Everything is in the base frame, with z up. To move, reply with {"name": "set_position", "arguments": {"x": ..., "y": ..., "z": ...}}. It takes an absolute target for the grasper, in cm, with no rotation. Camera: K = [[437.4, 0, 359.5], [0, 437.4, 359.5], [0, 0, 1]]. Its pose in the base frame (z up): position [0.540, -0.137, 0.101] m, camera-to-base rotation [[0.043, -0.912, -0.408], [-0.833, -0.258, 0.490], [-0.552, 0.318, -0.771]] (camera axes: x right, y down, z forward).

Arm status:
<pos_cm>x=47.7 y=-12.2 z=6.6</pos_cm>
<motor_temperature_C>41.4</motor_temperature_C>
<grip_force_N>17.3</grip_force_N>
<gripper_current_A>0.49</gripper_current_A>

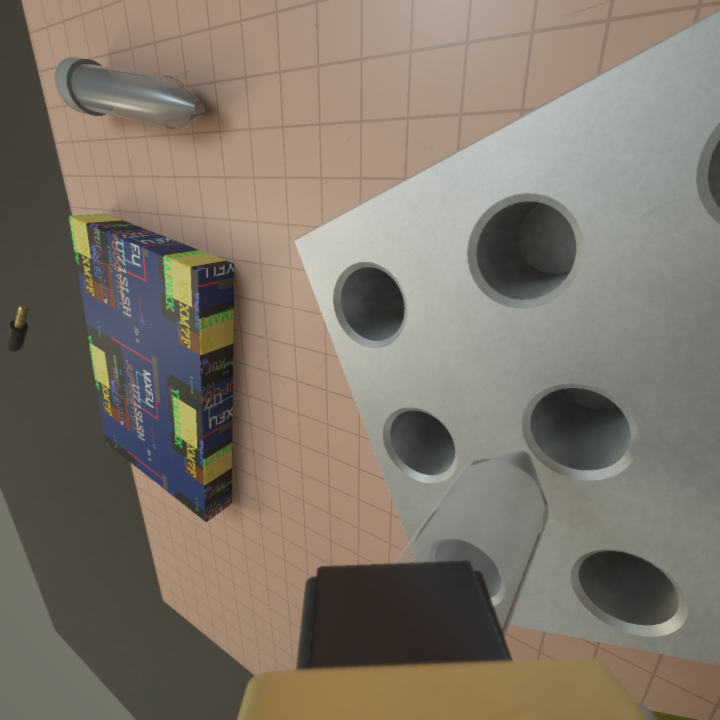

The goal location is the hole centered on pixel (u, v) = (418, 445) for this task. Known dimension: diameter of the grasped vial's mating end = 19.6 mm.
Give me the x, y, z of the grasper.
x=47.7 y=-12.2 z=6.6
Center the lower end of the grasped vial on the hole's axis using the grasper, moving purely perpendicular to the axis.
{"name": "set_position", "arguments": {"x": 46.3, "y": -9.2, "z": 6.6}}
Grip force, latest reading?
17.3 N
